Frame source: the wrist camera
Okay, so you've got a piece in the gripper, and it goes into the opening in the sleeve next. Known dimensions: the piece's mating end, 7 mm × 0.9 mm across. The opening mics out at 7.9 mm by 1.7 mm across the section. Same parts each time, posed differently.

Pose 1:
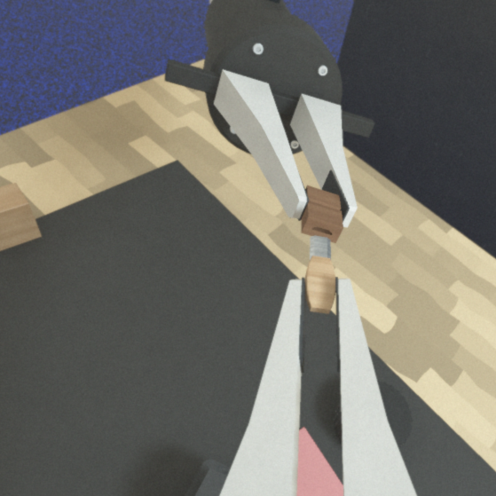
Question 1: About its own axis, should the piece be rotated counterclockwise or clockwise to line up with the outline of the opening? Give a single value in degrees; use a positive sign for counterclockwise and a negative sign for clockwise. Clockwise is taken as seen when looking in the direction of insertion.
-9.1
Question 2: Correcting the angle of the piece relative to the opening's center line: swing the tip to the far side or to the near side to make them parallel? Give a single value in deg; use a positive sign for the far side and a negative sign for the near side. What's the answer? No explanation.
+6.6
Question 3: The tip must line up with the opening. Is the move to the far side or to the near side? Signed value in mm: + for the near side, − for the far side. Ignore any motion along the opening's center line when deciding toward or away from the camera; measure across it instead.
-4.6
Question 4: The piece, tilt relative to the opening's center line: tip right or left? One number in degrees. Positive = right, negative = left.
+3.0
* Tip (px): (320, 237)
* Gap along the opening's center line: 10.5 mm

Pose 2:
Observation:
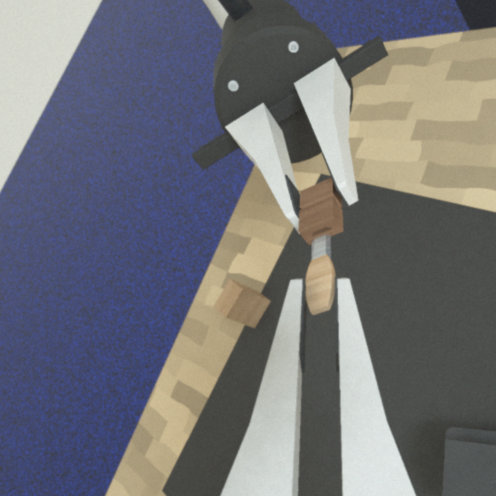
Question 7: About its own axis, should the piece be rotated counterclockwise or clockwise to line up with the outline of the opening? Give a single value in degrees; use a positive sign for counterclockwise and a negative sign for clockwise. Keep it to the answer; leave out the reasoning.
0.0
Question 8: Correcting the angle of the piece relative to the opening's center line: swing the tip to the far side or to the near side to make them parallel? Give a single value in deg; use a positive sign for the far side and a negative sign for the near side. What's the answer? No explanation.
0.0
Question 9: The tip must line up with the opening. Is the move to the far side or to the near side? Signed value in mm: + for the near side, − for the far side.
0.0
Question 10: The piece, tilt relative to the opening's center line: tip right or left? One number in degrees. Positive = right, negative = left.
-0.1
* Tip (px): (320, 237)
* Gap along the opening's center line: 3.2 mm

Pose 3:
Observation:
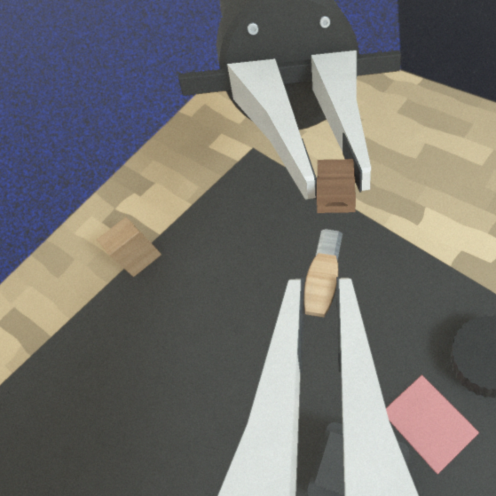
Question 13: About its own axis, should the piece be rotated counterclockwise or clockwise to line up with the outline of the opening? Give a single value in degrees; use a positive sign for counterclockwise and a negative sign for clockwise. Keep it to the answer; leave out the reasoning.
+3.5
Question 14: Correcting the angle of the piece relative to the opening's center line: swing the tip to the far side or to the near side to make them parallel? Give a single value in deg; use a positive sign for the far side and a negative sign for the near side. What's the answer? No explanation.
+9.9
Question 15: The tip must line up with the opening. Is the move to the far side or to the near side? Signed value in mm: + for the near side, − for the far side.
0.0
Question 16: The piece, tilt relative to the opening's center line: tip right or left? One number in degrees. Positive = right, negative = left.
+10.1
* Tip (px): (332, 231)
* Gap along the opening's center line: 13.8 mm

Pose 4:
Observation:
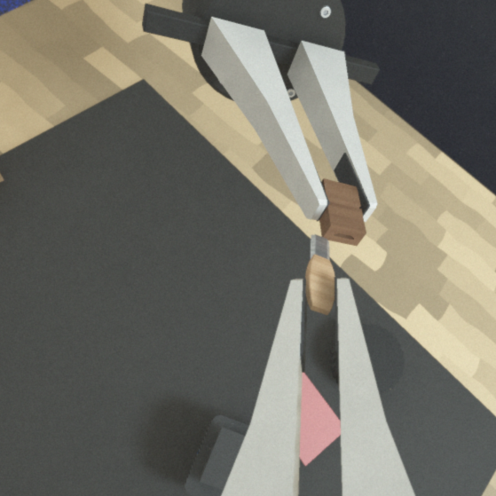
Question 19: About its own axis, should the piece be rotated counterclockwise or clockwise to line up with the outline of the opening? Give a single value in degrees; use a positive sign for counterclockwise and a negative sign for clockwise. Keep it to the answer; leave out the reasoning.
+5.2
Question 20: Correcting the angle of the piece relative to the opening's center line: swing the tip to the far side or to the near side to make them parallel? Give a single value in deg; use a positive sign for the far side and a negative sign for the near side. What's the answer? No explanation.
-8.5
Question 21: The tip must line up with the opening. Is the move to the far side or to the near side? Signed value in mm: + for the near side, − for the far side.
-2.1
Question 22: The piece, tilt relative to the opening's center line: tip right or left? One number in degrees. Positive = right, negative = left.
+5.4
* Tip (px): (320, 237)
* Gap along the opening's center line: 0.7 mm

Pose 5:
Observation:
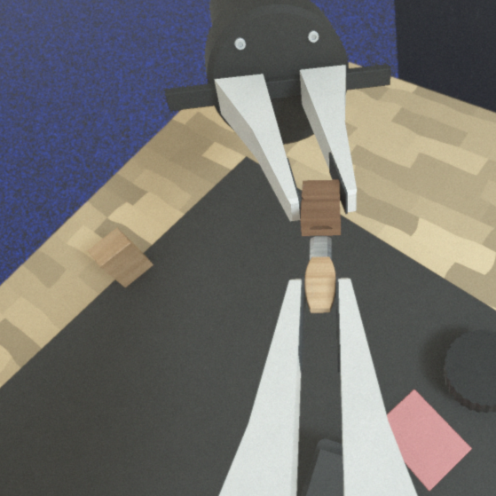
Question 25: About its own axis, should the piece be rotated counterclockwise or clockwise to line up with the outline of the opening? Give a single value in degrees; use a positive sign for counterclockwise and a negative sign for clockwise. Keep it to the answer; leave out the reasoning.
0.0
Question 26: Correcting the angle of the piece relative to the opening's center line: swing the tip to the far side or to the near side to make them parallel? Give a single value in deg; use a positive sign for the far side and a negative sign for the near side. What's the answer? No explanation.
0.0
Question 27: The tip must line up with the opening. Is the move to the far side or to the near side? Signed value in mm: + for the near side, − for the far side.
0.0
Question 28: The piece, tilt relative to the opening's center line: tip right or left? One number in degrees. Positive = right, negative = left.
0.0
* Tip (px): (320, 237)
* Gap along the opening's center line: 4.9 mm

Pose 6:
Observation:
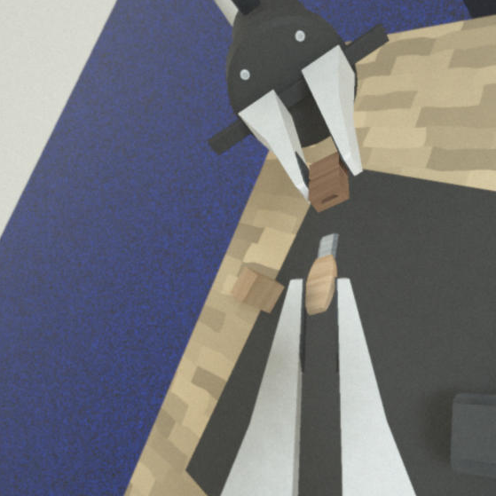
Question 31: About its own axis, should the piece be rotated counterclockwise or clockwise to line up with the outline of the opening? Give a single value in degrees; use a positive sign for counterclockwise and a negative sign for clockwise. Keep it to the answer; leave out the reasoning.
-0.4
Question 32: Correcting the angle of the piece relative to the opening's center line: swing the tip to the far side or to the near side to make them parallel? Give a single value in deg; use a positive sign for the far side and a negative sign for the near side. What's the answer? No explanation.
+2.2
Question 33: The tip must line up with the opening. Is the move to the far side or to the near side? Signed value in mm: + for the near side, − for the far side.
-2.5
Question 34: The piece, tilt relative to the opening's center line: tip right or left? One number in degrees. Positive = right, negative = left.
+7.0
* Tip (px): (328, 236)
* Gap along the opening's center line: 23.2 mm

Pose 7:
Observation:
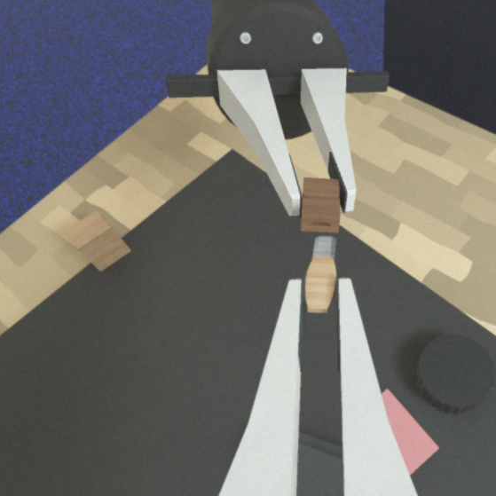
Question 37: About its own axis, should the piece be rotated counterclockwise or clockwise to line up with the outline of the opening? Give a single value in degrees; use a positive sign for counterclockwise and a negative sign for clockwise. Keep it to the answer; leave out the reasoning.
-5.5
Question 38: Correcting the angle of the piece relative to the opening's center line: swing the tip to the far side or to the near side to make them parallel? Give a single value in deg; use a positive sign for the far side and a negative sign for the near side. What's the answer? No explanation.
+0.3
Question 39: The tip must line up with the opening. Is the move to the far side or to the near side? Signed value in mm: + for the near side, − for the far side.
-2.9
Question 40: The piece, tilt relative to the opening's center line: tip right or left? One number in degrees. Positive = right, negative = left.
+4.4
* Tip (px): (325, 237)
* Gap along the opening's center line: 10.1 mm

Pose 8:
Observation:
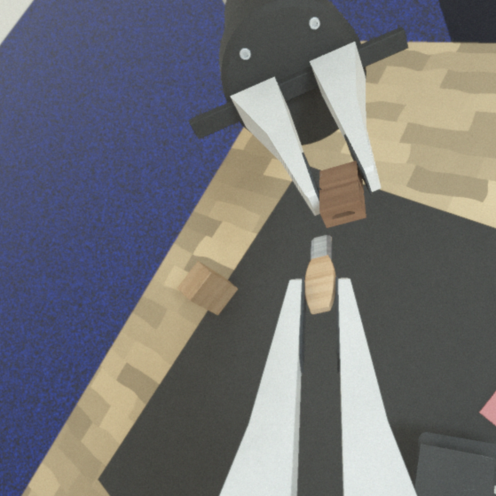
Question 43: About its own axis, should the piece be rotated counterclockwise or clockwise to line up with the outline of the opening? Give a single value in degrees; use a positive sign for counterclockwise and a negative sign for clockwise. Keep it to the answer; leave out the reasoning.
+0.6
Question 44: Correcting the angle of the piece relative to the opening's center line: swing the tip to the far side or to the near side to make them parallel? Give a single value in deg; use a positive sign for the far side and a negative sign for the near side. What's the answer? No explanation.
0.0
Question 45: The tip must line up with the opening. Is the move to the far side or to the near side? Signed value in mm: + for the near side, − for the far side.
+9.6
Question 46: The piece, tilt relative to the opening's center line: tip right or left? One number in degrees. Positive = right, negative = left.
0.0
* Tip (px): (320, 237)
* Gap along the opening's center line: 0.2 mm
